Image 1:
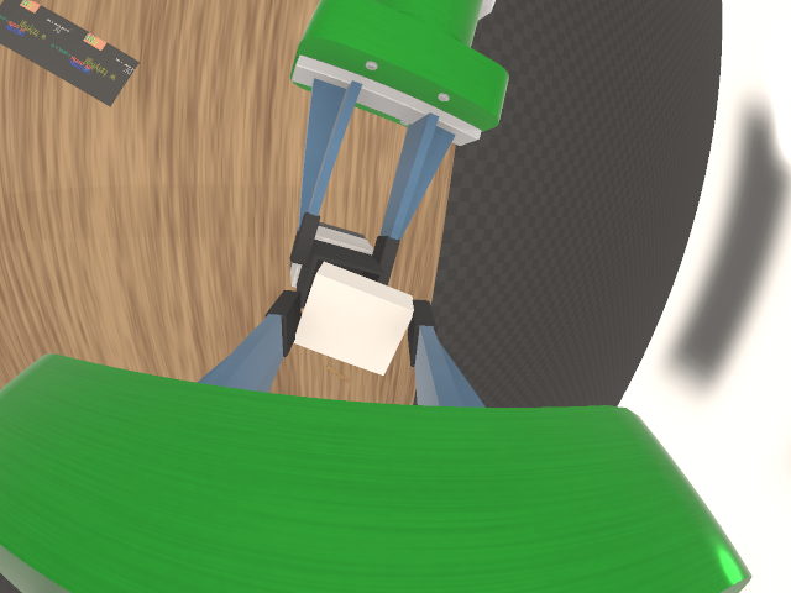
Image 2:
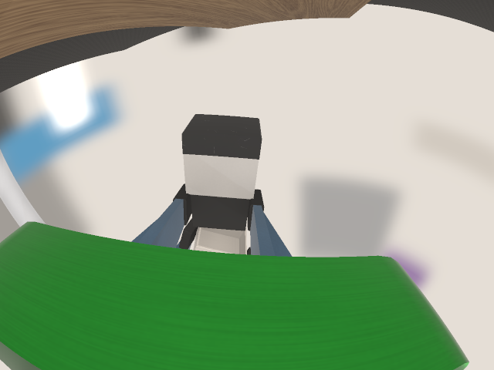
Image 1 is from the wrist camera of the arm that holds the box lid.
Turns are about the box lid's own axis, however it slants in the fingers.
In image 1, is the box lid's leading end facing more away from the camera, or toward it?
away

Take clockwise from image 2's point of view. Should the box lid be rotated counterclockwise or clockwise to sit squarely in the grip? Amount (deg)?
18.0° clockwise

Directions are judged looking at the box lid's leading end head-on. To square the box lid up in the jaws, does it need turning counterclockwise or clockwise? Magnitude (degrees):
18.0° clockwise
